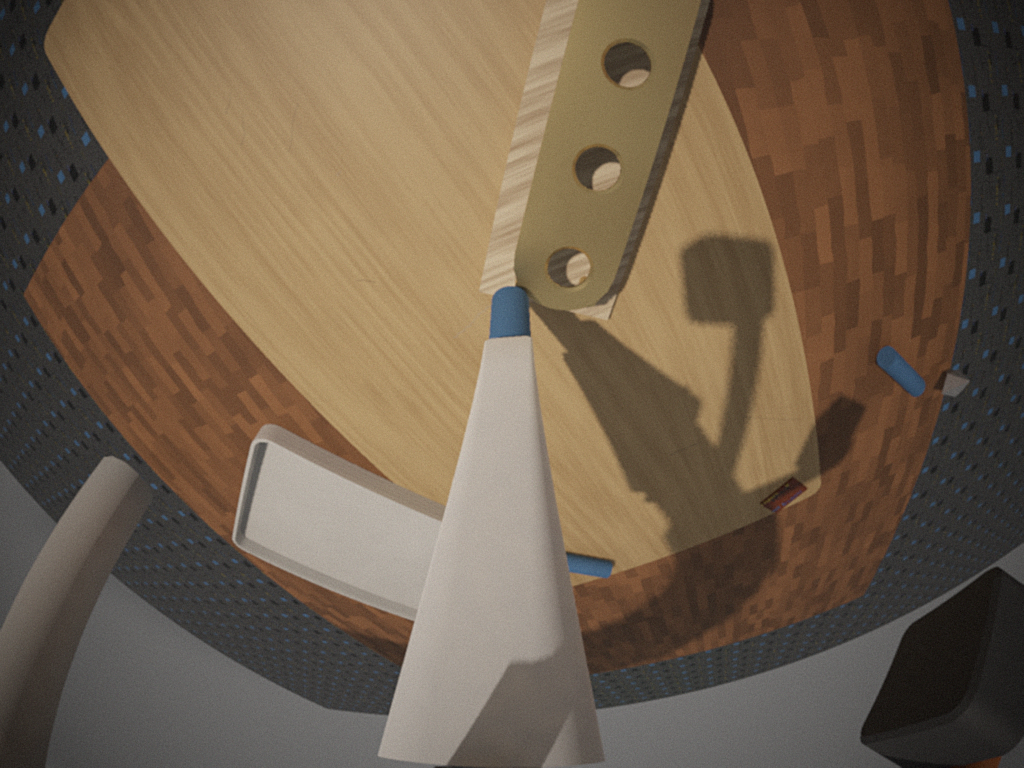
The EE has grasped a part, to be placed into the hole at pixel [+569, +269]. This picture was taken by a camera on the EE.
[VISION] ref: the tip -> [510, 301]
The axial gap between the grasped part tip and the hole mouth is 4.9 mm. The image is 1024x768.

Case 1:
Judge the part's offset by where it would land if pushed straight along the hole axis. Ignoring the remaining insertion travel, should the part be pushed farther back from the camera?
No.
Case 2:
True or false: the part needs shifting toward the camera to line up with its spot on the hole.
True
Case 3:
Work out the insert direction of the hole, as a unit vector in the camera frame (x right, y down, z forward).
[0.03, -0.59, 0.81]
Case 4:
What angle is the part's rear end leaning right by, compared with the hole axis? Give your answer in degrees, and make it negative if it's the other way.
1.3
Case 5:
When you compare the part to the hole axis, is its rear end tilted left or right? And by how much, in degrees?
Right, 1.3°
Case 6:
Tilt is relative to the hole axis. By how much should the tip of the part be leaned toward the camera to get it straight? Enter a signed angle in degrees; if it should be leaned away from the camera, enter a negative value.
-7.5°
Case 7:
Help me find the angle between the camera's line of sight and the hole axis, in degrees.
21.8°
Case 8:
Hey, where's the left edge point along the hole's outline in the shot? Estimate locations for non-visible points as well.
[547, 270]
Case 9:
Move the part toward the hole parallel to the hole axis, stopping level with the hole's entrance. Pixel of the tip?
[510, 296]
